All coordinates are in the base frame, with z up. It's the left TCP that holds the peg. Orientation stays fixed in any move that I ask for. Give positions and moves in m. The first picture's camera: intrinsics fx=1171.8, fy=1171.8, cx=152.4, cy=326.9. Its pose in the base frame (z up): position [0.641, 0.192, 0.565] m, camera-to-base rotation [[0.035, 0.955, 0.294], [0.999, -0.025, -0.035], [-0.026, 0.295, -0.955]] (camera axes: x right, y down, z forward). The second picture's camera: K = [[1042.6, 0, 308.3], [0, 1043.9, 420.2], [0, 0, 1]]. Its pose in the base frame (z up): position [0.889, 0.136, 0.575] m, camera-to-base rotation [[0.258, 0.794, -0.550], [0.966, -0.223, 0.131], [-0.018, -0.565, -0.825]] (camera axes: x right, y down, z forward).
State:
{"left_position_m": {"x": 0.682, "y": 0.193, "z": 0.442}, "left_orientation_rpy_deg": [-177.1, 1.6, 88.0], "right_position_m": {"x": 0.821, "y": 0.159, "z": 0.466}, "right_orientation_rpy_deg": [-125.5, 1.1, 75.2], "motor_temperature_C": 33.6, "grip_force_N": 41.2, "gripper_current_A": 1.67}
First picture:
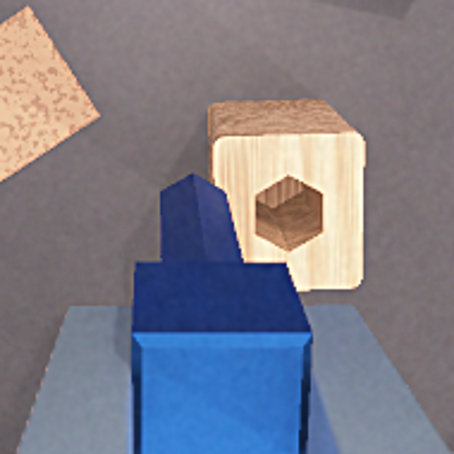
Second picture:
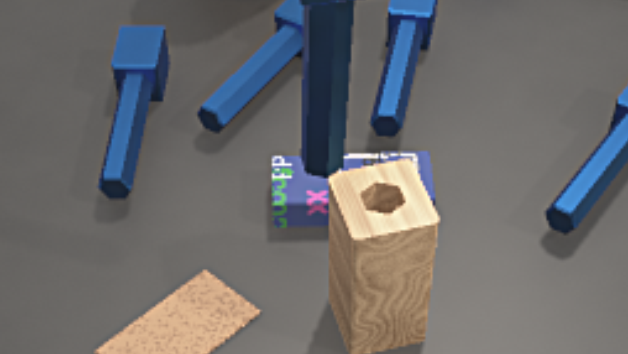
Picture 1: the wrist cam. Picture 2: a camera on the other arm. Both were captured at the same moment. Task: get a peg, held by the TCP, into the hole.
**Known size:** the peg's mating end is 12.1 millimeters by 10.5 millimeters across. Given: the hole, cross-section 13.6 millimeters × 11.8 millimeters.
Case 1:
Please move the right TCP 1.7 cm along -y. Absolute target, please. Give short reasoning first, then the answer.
Now at {"x": 0.821, "y": 0.159, "z": 0.466}
Move by {"x": 0.000, "y": -0.017, "z": 0.000}
x: 0.821 + 0.000 = 0.821
y: 0.159 - 0.017 = 0.142
z: 0.466 + 0.000 = 0.466
So: {"x": 0.821, "y": 0.142, "z": 0.466}
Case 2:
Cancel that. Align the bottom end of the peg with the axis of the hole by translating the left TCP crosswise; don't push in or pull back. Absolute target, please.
{"x": 0.686, "y": 0.210, "z": 0.442}
